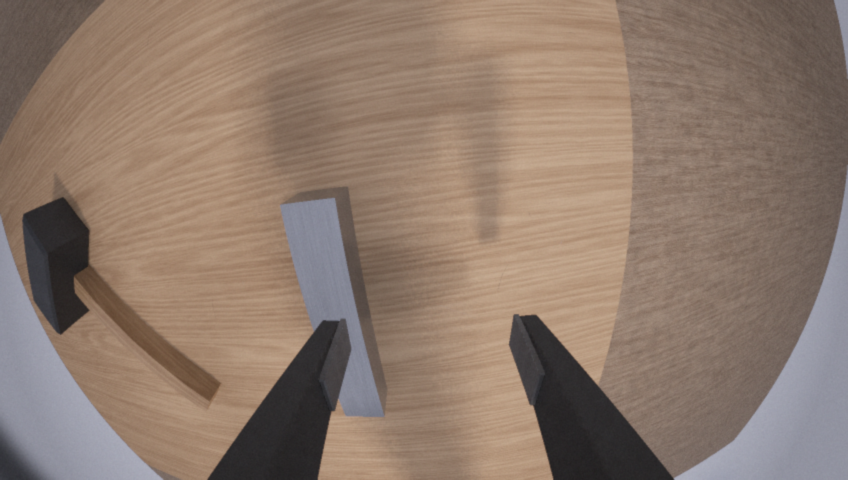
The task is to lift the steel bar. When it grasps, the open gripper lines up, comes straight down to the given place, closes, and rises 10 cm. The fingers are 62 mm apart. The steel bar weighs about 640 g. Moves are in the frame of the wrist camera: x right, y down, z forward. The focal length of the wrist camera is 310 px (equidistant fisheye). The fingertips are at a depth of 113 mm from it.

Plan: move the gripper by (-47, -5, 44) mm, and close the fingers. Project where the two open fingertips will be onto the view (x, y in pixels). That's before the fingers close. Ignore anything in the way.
(285, 297) and (397, 298)

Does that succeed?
Yes.
